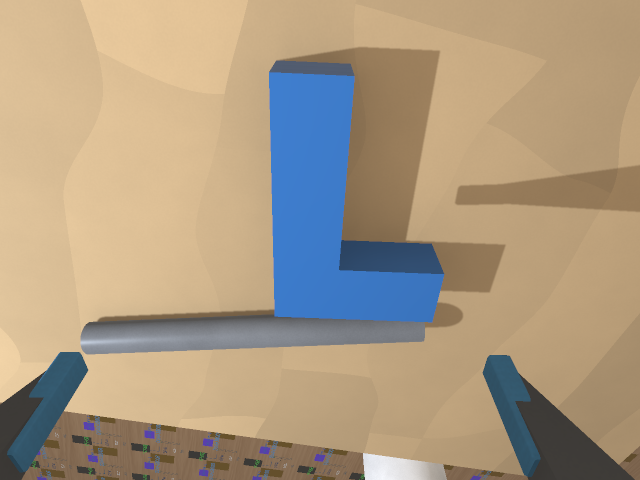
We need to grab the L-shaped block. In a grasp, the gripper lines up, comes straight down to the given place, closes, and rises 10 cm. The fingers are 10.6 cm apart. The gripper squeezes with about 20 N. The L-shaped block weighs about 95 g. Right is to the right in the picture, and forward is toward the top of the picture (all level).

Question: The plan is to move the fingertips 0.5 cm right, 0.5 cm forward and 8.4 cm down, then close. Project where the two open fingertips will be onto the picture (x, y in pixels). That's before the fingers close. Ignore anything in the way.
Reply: (190, 201) and (434, 202)

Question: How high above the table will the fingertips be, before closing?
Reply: 0.8 cm

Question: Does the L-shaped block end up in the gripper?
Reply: Yes
